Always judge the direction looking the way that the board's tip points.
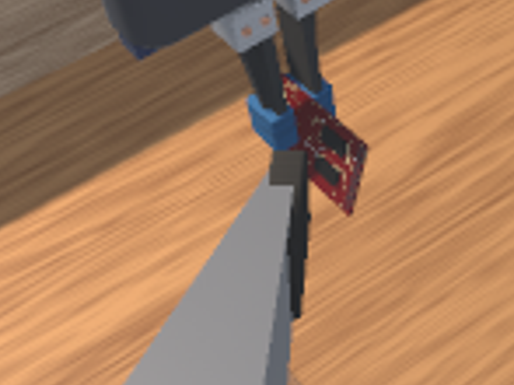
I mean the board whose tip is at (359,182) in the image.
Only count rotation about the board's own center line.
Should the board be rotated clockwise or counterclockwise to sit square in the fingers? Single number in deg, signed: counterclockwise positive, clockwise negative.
-22
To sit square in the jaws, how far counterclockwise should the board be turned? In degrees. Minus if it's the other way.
-22
